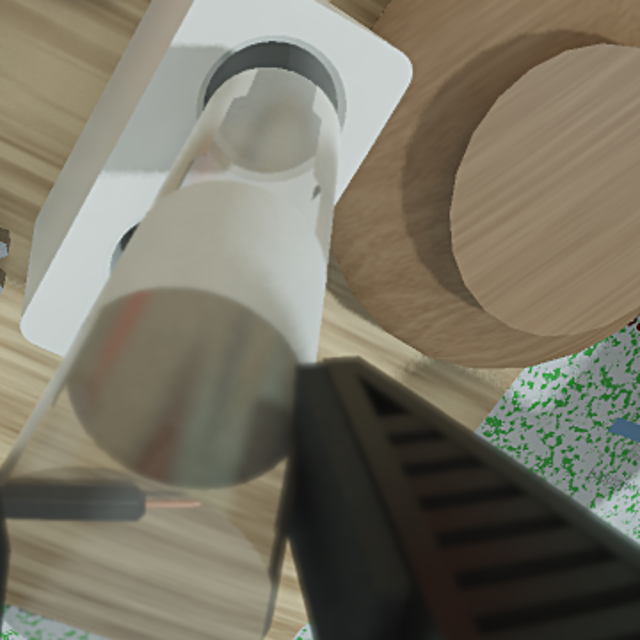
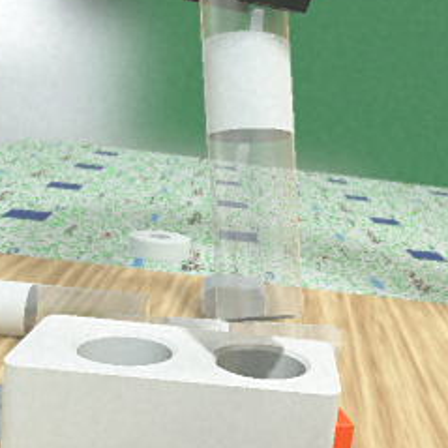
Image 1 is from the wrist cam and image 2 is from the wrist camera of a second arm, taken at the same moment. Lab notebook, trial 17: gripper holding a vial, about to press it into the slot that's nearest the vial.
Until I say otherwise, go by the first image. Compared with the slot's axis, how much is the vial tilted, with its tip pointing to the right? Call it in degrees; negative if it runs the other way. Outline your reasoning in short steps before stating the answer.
Tip at (271, 133)
50 mm back along its center line: (224, 279)
If it were straight, that would be at (350, 269)
The difference has a component of 121.7 px to the left
At about 8.68 px/mm, that's 121.7 / 8.68 = 14.0 mm
Its back end leans asin(14.0 / 50) = 16° that way, so its tip points to the right
Answer: 16
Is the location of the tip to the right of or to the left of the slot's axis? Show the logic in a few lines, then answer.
Tip at (271, 133), slot at (272, 110)
Gap along the axis ≈ 11.1 mm
Pushed straight in, it lands at (259, 114)
Its miss has a component of 12.8 px to the left
Scale that way ≈ 5.65 px/mm
Offset = 12.8 / 5.65 = 2.3 mm
Answer: Left
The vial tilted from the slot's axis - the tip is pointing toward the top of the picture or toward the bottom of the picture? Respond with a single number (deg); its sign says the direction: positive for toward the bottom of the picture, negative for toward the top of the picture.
-3
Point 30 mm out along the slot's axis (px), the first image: (311, 169)
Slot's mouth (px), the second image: (261, 360)
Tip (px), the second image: (260, 318)
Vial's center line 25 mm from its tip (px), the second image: (255, 224)
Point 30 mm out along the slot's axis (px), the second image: (275, 251)
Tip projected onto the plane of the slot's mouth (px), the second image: (255, 357)
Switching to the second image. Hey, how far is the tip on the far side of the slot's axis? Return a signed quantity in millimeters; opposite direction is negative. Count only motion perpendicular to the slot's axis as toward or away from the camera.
1.7
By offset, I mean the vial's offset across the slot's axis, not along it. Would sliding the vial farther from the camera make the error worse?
Yes
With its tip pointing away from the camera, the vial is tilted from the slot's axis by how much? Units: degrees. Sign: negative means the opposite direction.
-13
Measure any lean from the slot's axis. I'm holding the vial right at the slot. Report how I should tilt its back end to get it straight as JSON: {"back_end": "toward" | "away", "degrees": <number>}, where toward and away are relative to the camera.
{"back_end": "toward", "degrees": 13}
